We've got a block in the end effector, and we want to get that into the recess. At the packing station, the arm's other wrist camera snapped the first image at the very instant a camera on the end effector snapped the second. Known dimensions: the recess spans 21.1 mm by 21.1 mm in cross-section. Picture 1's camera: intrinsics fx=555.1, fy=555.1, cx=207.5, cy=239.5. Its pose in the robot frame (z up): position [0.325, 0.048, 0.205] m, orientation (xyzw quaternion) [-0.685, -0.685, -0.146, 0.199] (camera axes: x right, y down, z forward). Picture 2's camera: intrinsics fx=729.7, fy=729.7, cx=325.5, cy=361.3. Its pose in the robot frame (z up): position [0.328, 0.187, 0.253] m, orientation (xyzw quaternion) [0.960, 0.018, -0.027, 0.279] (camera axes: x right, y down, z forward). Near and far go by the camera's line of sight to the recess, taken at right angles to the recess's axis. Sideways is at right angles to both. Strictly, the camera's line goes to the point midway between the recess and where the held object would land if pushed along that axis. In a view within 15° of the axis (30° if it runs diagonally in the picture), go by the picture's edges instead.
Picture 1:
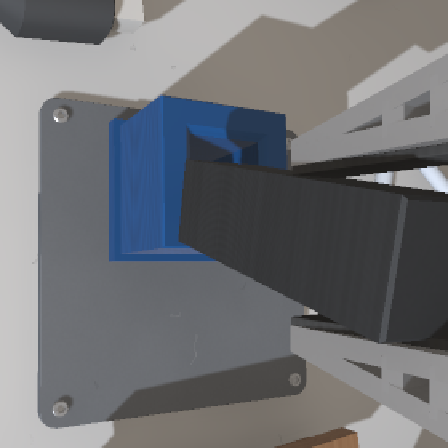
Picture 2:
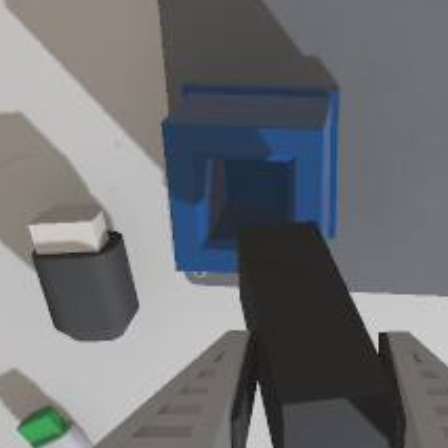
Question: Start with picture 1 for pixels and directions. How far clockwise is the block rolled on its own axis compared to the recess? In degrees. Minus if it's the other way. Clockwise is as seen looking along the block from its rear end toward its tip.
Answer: 0
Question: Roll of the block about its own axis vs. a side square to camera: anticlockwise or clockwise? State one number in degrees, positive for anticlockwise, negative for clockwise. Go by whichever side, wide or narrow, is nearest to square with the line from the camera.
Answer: 12
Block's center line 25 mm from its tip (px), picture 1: [272, 218]
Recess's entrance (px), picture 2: [245, 204]
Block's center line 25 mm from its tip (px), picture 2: [293, 310]
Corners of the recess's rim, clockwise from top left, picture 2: [200, 160], [287, 164], [287, 245], [206, 242]
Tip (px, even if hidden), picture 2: [276, 259]
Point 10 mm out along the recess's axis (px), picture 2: [238, 219]
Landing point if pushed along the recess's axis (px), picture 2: [281, 242]
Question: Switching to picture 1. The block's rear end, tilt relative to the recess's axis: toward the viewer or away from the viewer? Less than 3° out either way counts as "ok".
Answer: Toward
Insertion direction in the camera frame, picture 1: [-0.47, 0.07, 0.88]
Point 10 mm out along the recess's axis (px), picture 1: [249, 168]
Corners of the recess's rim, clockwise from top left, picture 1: [193, 132], [261, 140], [263, 217], [194, 213]
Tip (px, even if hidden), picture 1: [217, 202]
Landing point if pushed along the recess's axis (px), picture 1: [197, 207]
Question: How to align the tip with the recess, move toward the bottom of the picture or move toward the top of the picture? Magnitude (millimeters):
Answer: Up, 5.4 mm
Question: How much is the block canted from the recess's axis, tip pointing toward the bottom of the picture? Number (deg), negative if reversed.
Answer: -14
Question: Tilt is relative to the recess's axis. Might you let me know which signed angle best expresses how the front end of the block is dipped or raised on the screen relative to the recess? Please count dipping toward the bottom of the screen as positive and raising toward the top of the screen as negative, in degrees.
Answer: -14°
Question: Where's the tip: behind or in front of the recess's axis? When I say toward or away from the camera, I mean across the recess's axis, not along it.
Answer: In front
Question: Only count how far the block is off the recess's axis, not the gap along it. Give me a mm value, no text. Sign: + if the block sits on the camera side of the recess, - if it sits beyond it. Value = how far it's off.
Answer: 12.0
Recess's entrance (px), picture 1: [229, 175]
